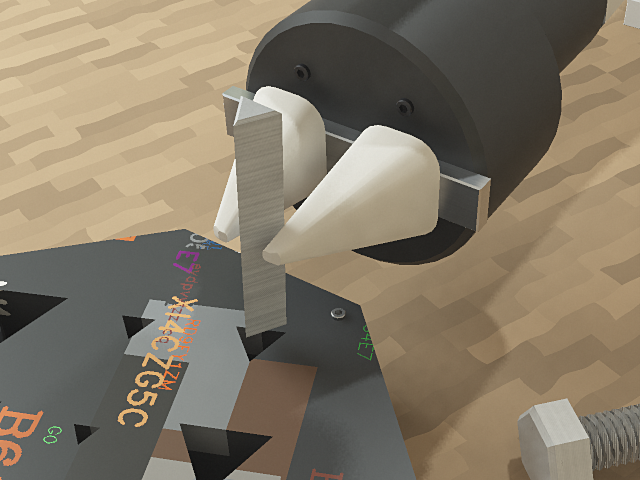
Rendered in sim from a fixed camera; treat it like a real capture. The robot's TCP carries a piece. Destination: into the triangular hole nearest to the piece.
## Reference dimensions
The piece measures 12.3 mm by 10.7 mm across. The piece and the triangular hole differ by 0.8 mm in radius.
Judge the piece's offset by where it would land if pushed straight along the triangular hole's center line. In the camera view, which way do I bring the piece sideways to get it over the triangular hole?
To the left
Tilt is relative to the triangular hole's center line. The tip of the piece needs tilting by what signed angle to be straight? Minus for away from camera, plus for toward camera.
+3°
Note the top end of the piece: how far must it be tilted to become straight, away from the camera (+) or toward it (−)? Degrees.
3°
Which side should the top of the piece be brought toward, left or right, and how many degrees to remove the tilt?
Left, 2°
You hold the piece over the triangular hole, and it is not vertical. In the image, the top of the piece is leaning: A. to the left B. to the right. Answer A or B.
B
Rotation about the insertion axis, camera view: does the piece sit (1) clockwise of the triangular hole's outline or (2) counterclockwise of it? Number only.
1
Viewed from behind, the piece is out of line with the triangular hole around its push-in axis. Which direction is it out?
Clockwise
